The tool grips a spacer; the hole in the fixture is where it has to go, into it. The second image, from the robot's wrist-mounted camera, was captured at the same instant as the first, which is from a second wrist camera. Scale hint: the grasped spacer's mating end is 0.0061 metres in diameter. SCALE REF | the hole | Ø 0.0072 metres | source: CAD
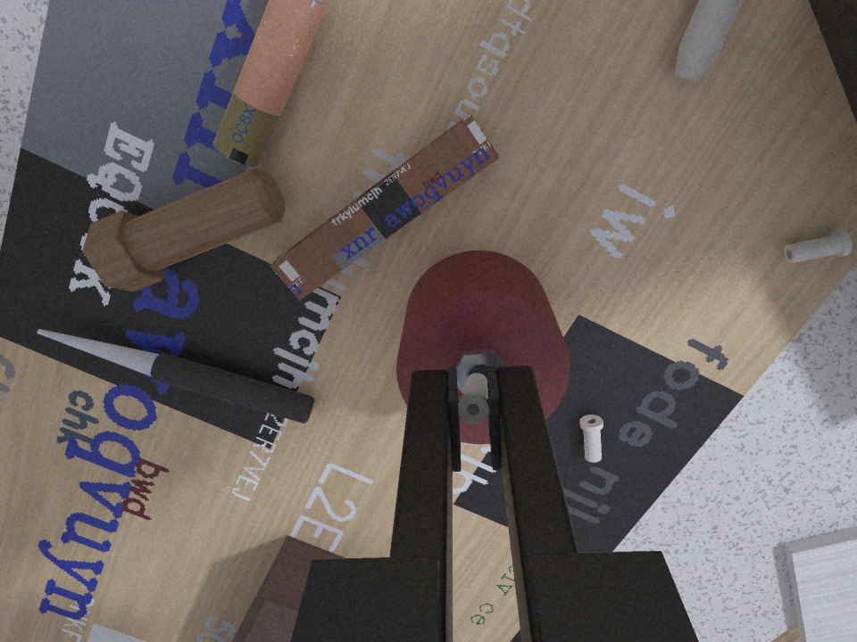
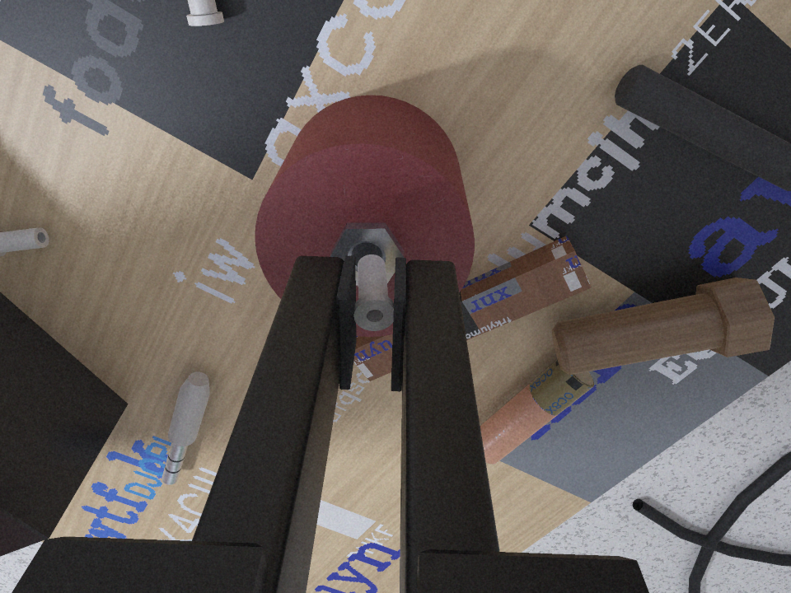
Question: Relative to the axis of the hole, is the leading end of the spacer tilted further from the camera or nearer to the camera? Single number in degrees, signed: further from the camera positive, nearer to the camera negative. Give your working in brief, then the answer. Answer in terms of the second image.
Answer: Leading end at [371, 265]
10 mm back along its center line: [373, 294]
If it were straight, that would be at [368, 291]
The difference has a component of 3.5 px further from the camera
At about 4.03 px/mm, that's 3.5 / 4.03 = 0.9 mm
Its rear end leans asin(0.9 / 10) = 5° that way, so its leading end points nearer to the camera
Answer: -5
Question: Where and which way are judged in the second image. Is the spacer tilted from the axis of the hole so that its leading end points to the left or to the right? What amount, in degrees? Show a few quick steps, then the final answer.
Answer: Leading end at [371, 265]
10 mm back along its center line: [373, 294]
If it were straight, that would be at [368, 291]
The difference has a component of 5.2 px to the right
At about 4.88 px/mm, that's 5.2 / 4.88 = 1.1 mm
Its rear end leans asin(1.1 / 10) = 6° that way, so its leading end points to the left
Answer: left, 6°
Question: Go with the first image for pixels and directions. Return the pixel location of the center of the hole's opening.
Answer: [480, 377]
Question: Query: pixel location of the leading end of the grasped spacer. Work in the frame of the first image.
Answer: [477, 383]
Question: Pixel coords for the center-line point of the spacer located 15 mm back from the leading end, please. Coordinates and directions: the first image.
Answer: [473, 407]
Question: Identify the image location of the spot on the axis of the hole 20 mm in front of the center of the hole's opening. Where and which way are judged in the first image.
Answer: [484, 415]
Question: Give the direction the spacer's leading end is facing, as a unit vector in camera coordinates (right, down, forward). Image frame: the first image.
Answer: [0.14, -0.31, 0.94]
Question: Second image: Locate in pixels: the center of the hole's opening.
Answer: [366, 257]
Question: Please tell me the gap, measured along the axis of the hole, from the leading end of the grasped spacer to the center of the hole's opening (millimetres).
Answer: 3.3 mm
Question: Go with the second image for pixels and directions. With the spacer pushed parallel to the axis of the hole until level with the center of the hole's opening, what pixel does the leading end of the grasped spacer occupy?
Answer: [372, 258]
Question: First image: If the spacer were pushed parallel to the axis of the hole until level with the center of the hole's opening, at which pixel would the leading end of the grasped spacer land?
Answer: [476, 377]
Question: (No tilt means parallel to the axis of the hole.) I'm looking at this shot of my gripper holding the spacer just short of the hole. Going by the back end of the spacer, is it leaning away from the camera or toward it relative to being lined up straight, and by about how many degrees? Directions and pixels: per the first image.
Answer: Toward the camera, 6°
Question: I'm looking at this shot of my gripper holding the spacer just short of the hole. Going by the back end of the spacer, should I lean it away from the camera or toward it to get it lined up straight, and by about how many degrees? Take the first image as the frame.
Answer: Away from the camera, 6°
